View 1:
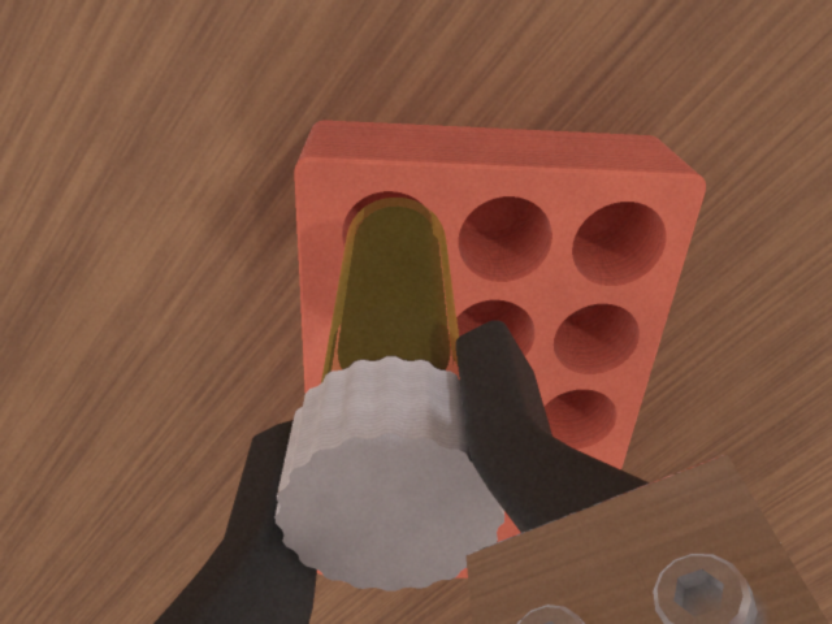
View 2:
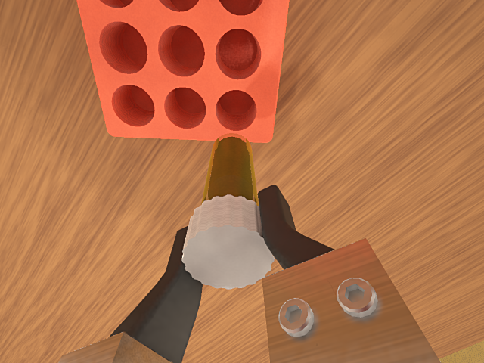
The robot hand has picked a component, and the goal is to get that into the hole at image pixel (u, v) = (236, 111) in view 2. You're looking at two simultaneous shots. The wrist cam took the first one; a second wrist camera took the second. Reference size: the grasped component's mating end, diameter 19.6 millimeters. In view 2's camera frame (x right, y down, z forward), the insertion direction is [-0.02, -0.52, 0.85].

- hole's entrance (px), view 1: (389, 236)
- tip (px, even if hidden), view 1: (396, 242)
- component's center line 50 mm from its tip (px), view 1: (392, 407)
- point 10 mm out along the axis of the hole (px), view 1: (388, 254)
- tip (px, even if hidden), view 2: (232, 151)
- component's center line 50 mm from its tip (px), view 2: (229, 215)
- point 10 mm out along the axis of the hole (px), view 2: (236, 116)
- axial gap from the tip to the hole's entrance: 27.8 mm
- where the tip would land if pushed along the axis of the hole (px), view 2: (232, 131)
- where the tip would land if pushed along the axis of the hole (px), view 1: (397, 190)
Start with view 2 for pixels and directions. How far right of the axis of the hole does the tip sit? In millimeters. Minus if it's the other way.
-1.6
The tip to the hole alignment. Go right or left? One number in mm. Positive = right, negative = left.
+1.6
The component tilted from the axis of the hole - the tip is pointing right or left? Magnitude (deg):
0 degrees
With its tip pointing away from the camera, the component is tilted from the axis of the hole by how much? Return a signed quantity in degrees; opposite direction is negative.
0
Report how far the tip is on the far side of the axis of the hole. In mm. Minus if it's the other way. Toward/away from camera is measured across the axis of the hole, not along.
+11.7
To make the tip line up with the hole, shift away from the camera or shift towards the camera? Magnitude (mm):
towards, 11.7 mm
